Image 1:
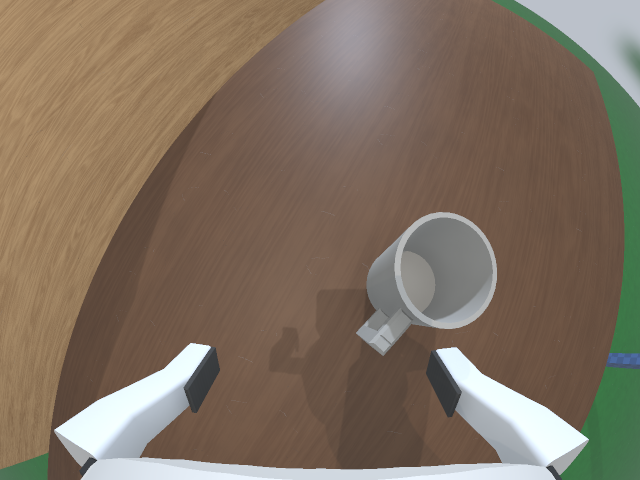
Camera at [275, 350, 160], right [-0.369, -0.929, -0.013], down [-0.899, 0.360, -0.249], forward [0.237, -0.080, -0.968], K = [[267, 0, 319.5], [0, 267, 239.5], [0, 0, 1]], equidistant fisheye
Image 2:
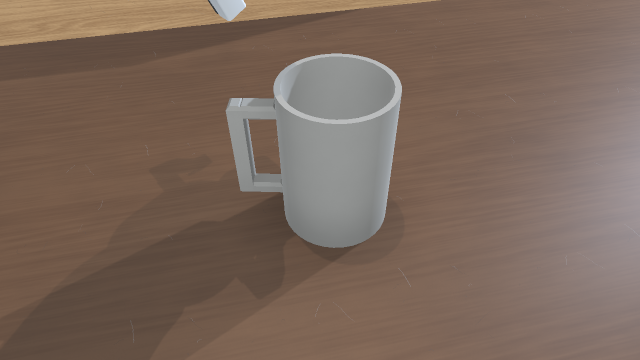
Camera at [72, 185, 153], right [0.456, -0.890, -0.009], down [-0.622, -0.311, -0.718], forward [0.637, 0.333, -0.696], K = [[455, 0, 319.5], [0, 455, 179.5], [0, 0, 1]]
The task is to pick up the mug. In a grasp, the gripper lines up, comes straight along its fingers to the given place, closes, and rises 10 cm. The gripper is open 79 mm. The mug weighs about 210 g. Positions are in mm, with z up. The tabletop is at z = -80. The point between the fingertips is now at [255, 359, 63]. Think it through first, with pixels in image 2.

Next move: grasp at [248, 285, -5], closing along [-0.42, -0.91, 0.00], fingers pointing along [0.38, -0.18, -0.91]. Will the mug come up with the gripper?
Open fingertips: [267, 100] and [352, 168]
Their height above the table: 75 mm
Way in: clear.
The fingers overlap it by 27 mm from their tips.
Width at the pads: 64 mm
Once gripped, the pads press on it about 10° from head-on.
Weight: about 210 g
Center of mass: [325, 160]
The pads can hold that.
Answer: Yes.
